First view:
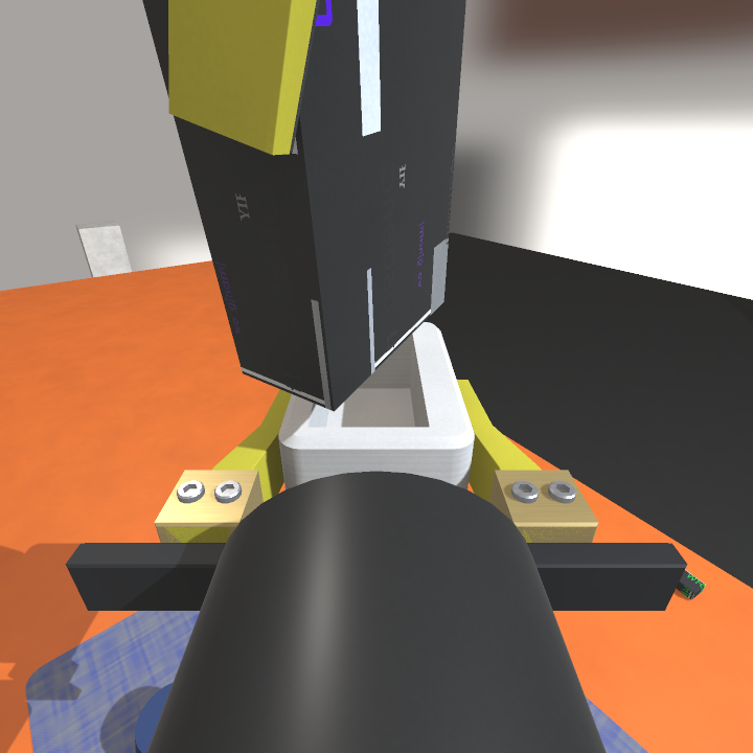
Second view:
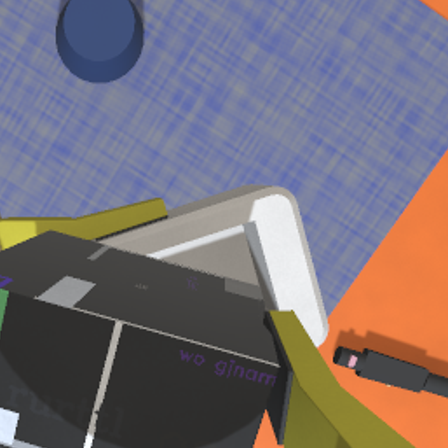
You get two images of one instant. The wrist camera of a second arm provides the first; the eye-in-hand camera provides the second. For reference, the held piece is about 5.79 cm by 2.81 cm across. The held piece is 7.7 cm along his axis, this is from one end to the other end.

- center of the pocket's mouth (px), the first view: [370, 370]
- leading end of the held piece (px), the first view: [354, 335]
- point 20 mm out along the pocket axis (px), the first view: [369, 310]
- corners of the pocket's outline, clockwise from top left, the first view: [329, 332], [412, 332], [429, 427], [307, 427]
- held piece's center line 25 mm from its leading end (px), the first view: [348, 248]
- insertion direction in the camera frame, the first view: [0.00, 0.88, 0.48]
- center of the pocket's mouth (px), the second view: [168, 303]
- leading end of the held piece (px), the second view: [140, 307]
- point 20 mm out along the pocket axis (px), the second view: [174, 316]
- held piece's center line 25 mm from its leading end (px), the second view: [128, 328]
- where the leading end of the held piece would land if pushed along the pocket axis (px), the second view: [138, 297]
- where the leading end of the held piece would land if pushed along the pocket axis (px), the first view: [355, 383]

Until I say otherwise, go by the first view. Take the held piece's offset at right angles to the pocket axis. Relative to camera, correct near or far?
Far

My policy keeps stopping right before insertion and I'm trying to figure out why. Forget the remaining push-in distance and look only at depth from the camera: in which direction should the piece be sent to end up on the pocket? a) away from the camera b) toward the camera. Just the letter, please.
a

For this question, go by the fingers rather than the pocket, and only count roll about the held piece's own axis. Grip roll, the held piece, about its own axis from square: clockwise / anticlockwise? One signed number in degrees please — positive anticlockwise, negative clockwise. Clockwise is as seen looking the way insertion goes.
-14.1

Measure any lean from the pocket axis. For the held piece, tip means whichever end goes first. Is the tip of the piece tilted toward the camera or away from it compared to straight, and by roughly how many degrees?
Away from the camera, 9.0°

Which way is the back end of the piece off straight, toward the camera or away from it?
Toward the camera, by 9.0°.

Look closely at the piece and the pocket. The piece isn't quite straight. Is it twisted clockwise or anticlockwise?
clockwise

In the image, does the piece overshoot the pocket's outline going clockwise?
Yes.

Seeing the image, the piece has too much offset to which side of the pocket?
The left

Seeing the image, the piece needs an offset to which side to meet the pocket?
The right

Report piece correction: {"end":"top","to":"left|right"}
{"end":"top","to":"right"}

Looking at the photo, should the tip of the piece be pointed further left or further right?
It should be pointed further left.

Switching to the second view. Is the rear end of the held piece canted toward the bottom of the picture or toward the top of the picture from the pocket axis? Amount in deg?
1.3 degrees down

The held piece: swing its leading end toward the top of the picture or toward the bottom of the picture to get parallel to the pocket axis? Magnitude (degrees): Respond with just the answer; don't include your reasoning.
1.3 degrees down
